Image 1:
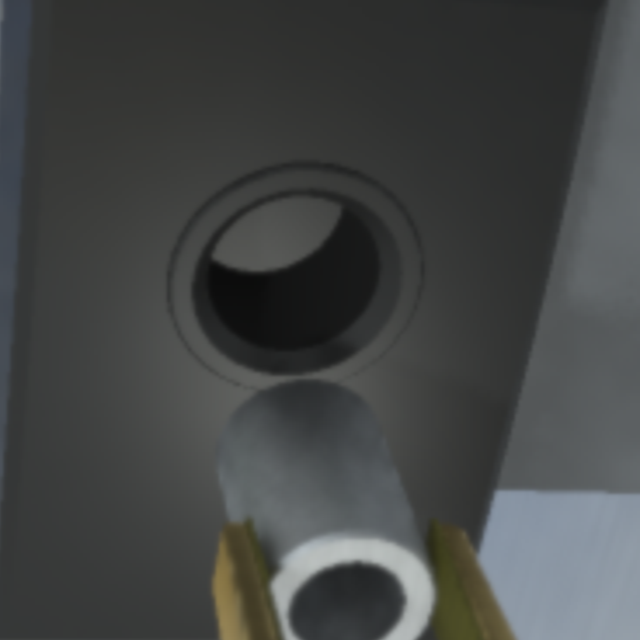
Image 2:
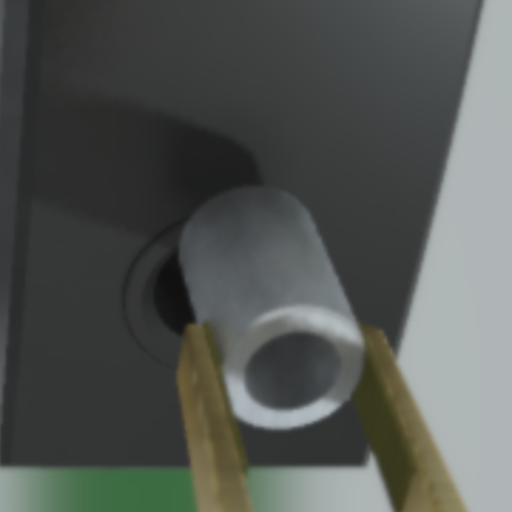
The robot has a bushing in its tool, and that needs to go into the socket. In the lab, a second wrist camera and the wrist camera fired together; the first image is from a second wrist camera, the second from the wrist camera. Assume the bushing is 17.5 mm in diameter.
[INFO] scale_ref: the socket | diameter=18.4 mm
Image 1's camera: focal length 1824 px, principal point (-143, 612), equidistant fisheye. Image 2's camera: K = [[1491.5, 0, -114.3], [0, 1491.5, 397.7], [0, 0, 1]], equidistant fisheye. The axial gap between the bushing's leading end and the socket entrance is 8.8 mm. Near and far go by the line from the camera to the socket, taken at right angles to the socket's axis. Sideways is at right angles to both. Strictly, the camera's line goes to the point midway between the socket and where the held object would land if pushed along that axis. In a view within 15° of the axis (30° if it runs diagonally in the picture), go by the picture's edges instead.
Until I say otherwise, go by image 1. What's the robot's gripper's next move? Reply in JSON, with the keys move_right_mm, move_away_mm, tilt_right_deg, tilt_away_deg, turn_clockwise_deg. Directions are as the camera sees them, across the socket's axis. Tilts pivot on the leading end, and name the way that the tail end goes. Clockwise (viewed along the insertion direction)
{"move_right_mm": 5.7, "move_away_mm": -13.3, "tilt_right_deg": 1, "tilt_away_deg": 0, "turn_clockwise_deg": 0}
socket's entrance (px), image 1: (298, 285)
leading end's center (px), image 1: (299, 450)
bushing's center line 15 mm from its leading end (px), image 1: (326, 539)
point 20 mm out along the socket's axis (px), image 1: (339, 392)
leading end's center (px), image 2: (247, 245)
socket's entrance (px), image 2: (222, 297)
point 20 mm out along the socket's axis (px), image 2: (250, 392)
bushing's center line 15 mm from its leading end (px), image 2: (273, 316)
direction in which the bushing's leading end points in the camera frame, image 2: [-0.01, -0.64, 0.77]
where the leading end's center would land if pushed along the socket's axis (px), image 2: (234, 207)
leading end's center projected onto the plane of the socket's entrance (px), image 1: (283, 402)
